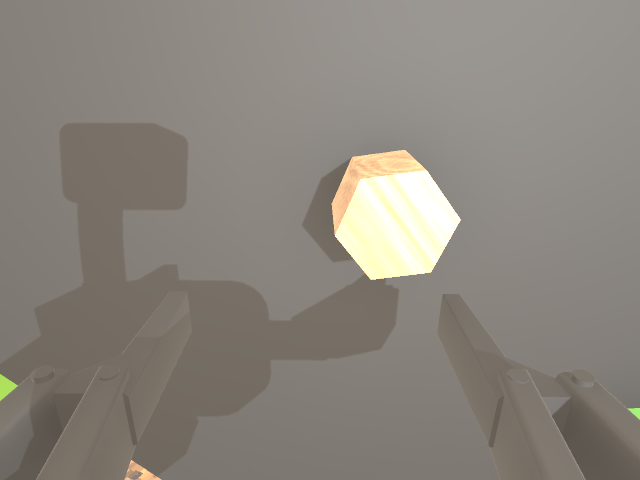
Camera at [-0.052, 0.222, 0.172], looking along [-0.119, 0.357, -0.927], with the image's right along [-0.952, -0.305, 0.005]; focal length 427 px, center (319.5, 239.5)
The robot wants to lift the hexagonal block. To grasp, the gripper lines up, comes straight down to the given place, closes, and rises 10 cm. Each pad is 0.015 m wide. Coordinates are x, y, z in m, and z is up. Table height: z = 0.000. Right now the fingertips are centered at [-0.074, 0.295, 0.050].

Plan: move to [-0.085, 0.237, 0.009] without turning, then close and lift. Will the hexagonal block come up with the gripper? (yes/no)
no

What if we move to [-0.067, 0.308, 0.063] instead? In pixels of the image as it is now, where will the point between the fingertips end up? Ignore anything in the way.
[278, 363]

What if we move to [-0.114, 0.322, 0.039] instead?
[392, 382]
